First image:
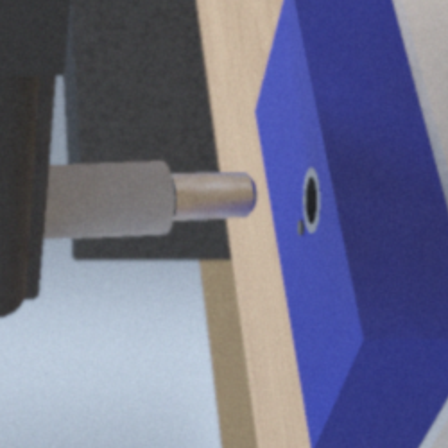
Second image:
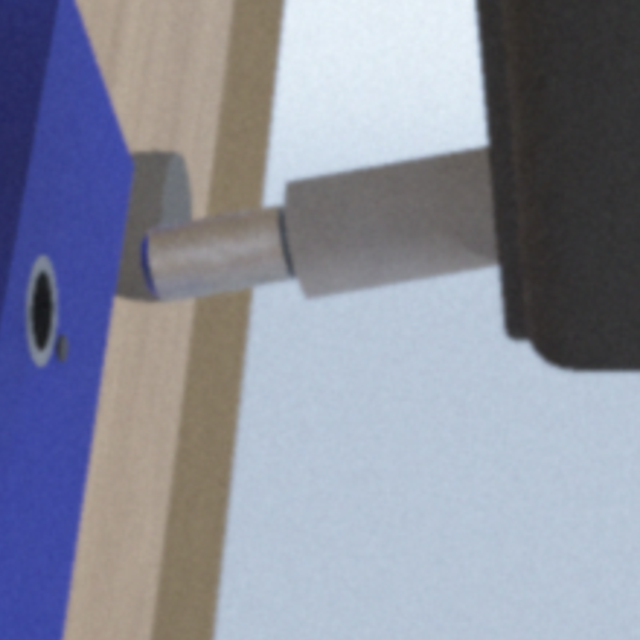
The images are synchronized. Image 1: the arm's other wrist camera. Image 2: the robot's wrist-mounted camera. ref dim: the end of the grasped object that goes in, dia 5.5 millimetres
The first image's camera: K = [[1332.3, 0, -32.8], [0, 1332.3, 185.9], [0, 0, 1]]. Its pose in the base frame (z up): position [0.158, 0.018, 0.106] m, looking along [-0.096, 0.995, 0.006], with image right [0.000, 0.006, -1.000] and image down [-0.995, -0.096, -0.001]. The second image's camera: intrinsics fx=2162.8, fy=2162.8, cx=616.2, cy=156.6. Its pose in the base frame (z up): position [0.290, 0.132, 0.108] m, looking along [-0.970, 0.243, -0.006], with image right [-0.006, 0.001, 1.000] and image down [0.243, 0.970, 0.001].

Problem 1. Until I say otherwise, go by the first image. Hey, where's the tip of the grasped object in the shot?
[251, 194]
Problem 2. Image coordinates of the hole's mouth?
[311, 200]
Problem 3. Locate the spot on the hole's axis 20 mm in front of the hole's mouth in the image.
[148, 200]
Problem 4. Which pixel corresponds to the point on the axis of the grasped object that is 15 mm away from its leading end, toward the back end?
[130, 199]
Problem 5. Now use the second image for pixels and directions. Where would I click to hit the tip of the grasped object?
[148, 266]
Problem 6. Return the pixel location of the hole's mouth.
[41, 310]
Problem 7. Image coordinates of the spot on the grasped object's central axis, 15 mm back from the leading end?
[353, 230]
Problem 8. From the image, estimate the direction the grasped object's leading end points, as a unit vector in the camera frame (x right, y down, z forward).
[-0.98, 0.18, 0.03]
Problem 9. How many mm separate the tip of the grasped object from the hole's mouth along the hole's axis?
8.2 mm
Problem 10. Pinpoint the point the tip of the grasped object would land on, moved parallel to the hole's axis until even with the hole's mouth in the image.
[34, 266]
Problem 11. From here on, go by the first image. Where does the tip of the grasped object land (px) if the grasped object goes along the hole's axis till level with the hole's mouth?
[319, 194]
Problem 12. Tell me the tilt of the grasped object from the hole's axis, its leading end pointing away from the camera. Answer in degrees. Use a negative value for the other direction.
10
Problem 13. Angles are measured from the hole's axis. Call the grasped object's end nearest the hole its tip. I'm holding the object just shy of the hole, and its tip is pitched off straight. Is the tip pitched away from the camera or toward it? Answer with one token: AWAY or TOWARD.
AWAY
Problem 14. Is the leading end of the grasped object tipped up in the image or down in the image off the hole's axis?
Up
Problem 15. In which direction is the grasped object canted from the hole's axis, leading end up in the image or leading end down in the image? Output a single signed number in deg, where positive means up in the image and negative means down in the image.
2
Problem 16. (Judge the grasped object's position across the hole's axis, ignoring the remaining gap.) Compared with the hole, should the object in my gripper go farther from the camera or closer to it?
It should go farther from the camera.
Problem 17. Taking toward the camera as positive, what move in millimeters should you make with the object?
-3.8 mm
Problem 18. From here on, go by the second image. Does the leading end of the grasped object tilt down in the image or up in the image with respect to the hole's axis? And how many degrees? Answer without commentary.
Down, 10 degrees
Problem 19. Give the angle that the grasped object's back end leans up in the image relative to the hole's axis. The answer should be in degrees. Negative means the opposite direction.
10
